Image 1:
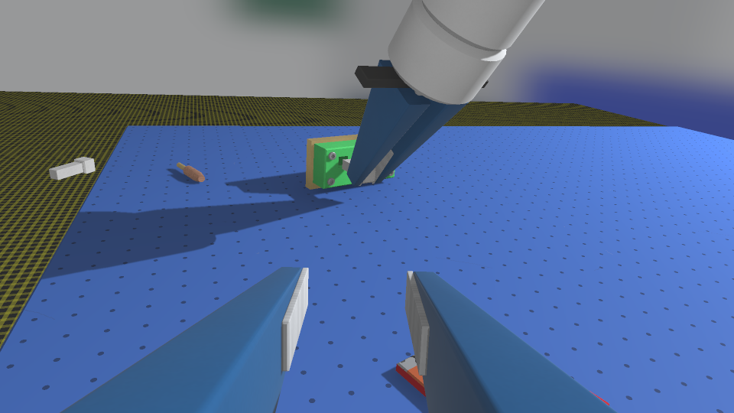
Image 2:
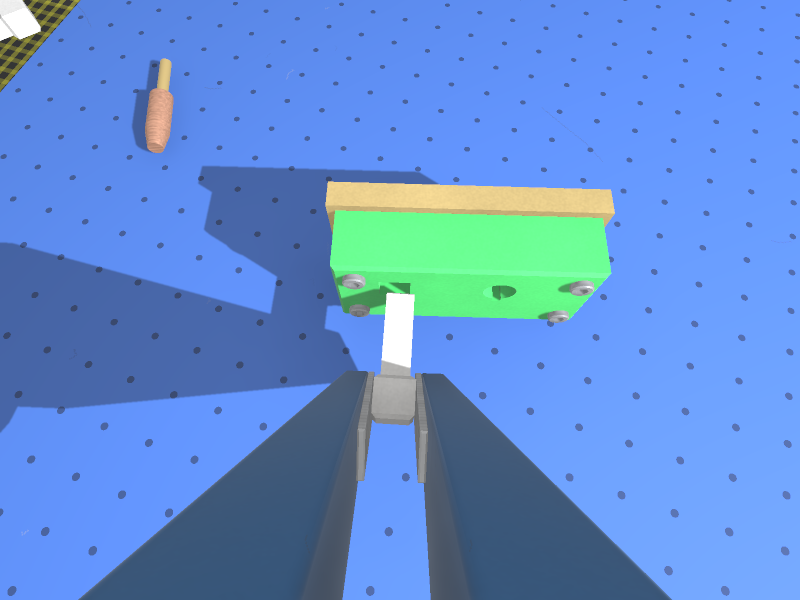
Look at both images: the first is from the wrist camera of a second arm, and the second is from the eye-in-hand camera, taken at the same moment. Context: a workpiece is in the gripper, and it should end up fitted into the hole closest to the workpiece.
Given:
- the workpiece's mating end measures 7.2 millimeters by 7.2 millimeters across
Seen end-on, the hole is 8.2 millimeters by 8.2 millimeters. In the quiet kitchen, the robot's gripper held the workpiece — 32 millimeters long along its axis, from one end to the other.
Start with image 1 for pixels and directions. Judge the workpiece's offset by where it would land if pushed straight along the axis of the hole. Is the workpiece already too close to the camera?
No
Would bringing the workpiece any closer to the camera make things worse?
No
